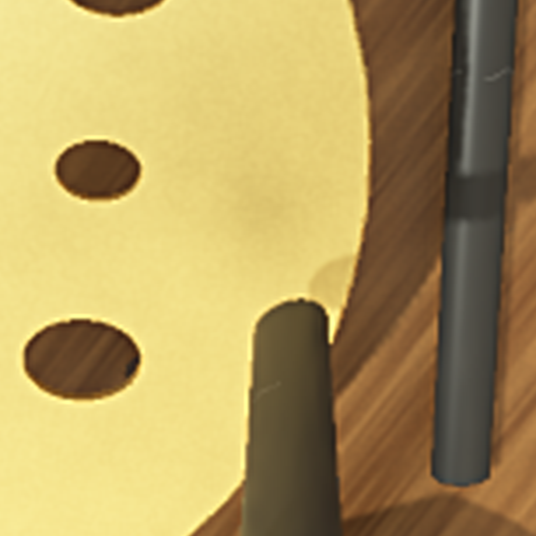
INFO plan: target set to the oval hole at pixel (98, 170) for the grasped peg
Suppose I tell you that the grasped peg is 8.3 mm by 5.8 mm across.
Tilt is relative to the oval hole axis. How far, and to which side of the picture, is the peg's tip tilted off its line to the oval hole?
7° to the right
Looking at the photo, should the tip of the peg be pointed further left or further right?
It should be pointed further left.
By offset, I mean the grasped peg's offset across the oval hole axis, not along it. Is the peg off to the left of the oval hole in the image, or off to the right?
It's off to the right.
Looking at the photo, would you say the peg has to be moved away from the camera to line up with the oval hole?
No
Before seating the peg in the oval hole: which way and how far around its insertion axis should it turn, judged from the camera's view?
clockwise 31°
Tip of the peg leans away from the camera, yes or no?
Yes
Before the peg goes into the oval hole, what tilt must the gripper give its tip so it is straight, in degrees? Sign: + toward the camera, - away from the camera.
+2°
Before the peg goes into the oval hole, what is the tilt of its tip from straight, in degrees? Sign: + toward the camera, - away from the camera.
-2°
